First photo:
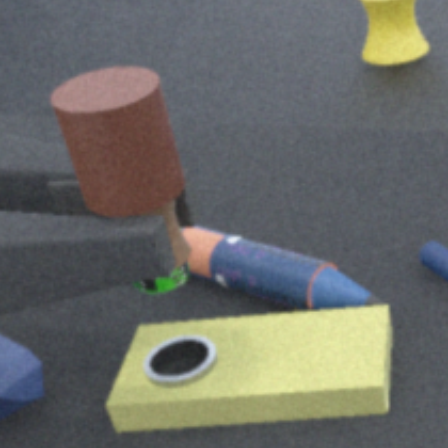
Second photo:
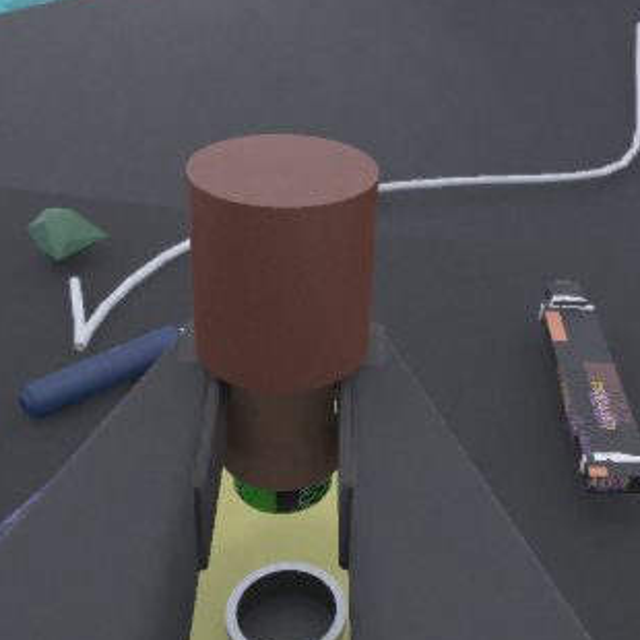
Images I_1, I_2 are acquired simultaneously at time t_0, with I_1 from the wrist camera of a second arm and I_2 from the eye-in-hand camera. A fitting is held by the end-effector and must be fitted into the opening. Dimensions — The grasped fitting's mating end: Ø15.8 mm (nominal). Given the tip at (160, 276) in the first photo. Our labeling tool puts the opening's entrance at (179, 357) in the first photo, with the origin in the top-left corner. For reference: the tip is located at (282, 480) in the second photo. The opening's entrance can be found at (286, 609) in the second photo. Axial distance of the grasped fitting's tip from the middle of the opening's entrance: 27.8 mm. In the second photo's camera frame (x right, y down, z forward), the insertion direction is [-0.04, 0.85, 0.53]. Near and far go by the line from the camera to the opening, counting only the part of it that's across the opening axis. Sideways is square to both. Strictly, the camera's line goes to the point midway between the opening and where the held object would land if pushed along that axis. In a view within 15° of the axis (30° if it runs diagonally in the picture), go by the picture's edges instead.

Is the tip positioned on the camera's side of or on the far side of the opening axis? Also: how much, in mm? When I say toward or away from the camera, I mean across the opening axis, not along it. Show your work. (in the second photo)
The second photo: tip at (282, 480), opening at (286, 609)
The first photo: tip at (160, 276), opening at (179, 357)
Let g be the gap along the axis, d the offset away from the second photo's camera, and s the offset to the right in the second photo
s ≈ 0.2 mm
In the second photo it looks 19.2 mm out along the axis: 0.62 g + 0.78 d = 19.2
In the first photo it looks 22.2 mm out along the axis: 0.82 g - 0.23 d - 0.53 s = 22.2
Solving: g = 27.9 mm, d = 2.4 mm
So: Far side, 2.4 mm
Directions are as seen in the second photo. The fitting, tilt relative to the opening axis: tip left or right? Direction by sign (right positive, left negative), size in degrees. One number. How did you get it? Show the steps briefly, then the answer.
Tip at (282, 480)
50 mm back along its center line: (283, 189)
If it were straight, that would be at (271, 195)
The difference has a component of 11.9 px right
At about 7.74 px/mm, that's 11.9 / 7.74 = 1.5 mm
Its tail end leans asin(1.5 / 50) = 2° that way, so its tip points left
So: -2
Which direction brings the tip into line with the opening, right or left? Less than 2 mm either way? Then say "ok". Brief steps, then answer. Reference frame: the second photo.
Tip at (282, 480), opening at (286, 609)
Gap along the axis ≈ 27.8 mm
Pushed straight in, it lands at (287, 598)
Its miss has a component of 1.3 px right
Scale that way ≈ 5.82 px/mm
Offset = 1.3 / 5.82 = 0.2 mm
So: ok
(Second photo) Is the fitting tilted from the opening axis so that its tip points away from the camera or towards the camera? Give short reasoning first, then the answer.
Tip at (282, 480)
50 mm back along its center line: (283, 189)
If it were straight, that would be at (271, 195)
The difference has a component of 6.6 px away from the camera
At about 3.38 px/mm, that's 6.6 / 3.38 = 2.0 mm
Its tail end leans asin(2.0 / 50) = 2° that way, so its tip points towards the camera
So: Towards
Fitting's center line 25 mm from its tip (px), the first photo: (136, 194)
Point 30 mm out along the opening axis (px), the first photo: (150, 269)
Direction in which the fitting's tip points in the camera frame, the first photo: [0.09, 0.77, 0.63]
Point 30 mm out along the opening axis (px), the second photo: (281, 481)
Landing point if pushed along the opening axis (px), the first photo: (187, 357)
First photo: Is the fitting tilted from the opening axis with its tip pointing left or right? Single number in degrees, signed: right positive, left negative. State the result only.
-1
